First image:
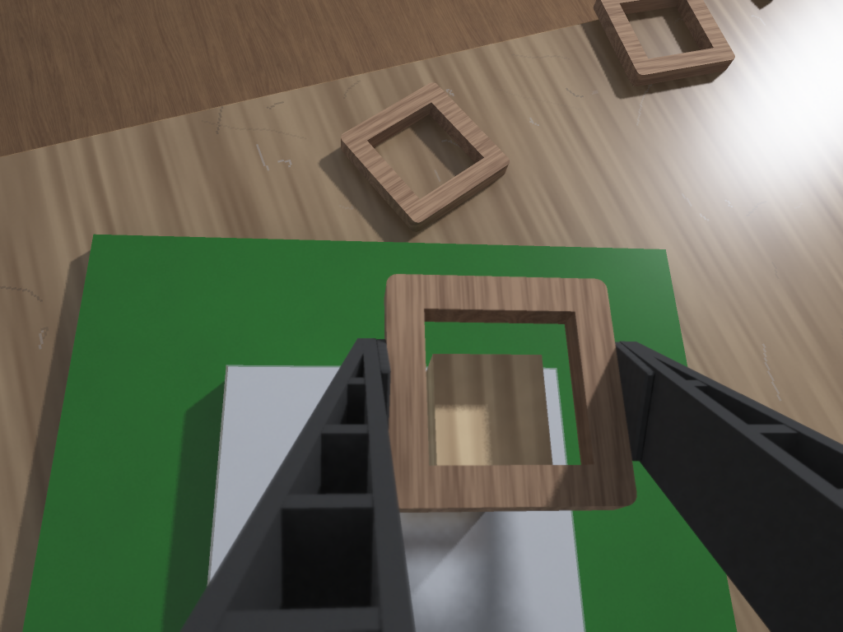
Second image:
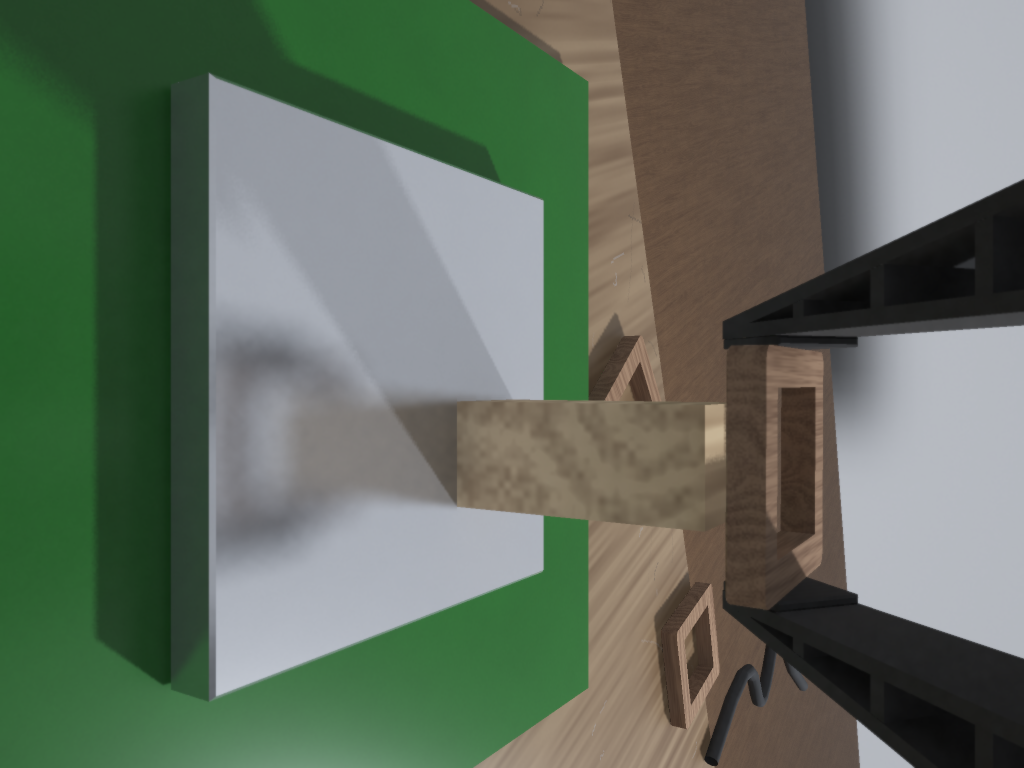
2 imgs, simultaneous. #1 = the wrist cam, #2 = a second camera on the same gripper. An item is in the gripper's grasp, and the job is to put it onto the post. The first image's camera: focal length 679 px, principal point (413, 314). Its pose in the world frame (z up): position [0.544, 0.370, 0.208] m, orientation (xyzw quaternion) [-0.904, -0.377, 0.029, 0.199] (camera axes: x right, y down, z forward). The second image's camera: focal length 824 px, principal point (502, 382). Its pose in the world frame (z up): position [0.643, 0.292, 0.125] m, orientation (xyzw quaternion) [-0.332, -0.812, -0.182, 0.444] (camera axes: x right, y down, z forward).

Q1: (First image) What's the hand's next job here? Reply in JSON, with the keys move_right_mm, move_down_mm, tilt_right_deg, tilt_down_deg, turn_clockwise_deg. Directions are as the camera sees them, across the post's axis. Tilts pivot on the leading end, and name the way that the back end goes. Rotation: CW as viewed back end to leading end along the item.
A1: {"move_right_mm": 0.0, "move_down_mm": 1.1, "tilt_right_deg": 0, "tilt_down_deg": 0, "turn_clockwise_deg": 0}
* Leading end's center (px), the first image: (498, 394)
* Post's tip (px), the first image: (491, 408)
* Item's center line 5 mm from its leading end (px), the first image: (504, 386)
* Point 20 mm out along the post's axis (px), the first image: (514, 379)
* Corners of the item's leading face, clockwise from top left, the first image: (384, 288), (594, 292), (623, 510), (385, 513)
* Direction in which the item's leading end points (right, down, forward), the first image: [-0.10, 0.38, 0.92]
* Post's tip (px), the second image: (724, 463)
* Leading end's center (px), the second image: (761, 464)
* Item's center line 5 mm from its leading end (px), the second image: (787, 466)
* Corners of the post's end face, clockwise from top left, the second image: (705, 405), (742, 402), (742, 514), (705, 531)
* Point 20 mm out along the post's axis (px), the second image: (832, 468)
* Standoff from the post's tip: 6.8 mm
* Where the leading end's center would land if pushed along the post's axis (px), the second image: (726, 462)
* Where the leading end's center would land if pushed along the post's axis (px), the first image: (491, 403)
